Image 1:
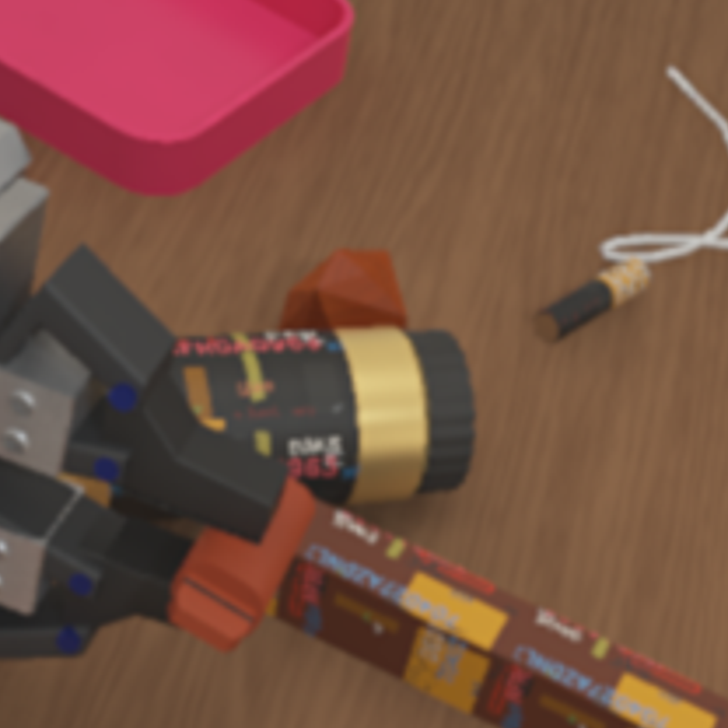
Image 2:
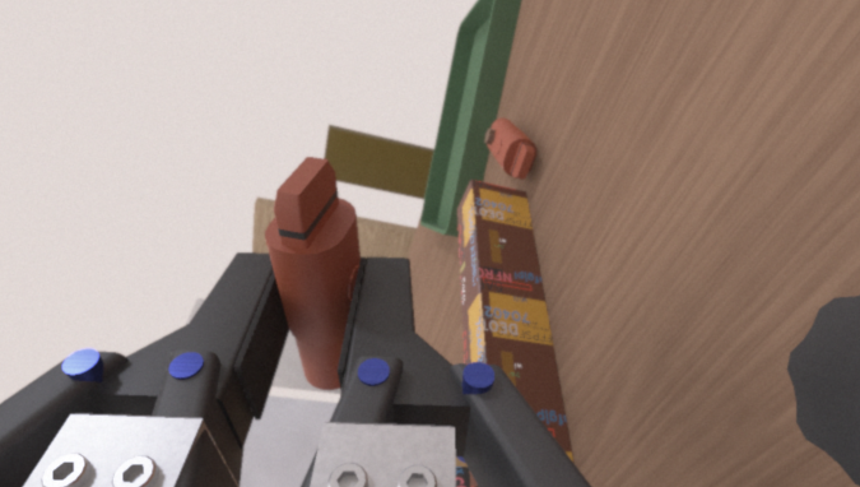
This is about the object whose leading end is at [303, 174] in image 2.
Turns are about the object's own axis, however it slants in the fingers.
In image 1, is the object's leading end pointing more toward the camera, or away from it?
Toward
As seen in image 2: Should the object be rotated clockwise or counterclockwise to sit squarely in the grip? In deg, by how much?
Counterclockwise, 13 degrees
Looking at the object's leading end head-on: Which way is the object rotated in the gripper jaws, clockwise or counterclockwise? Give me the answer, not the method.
Clockwise
